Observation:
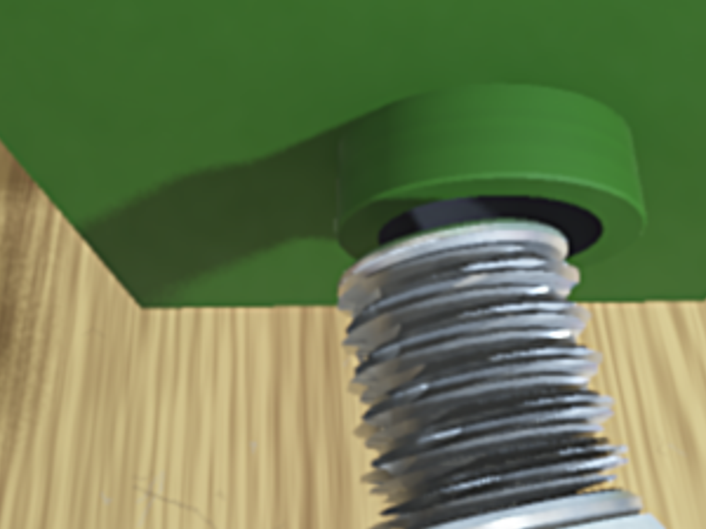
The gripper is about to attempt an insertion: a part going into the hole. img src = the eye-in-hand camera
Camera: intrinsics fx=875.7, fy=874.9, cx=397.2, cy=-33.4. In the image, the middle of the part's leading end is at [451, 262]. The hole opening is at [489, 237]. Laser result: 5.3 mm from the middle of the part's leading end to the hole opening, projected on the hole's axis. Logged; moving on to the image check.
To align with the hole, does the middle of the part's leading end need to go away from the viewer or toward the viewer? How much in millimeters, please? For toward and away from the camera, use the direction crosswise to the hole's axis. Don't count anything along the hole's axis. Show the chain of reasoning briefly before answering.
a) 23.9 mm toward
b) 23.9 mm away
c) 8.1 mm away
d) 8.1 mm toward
Leading end at [451, 262], hole at [489, 237]
Gap along the axis ≈ 5.3 mm
Pushed straight in, it lands at [448, 214]
Its miss has a component of 24.8 px toward the viewer
Scale that way ≈ 3.05 px/mm
Offset = 24.8 / 3.05 = 8.1 mm
Answer: c
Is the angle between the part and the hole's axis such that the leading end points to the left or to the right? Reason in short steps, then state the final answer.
Leading end at [451, 262]
20 mm back along its center line: [495, 471]
If it were straight, that would be at [461, 474]
The difference has a component of 33.8 px to the right
At about 10.59 px/mm, that's 33.8 / 10.59 = 3.2 mm
Its tail end leans asin(3.2 / 20) = 9° that way, so its leading end points to the left
Answer: Left
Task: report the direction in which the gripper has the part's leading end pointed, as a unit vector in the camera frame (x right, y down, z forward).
[-0.17, -0.79, 0.58]
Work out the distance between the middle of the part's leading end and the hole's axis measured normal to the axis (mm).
9.3 mm
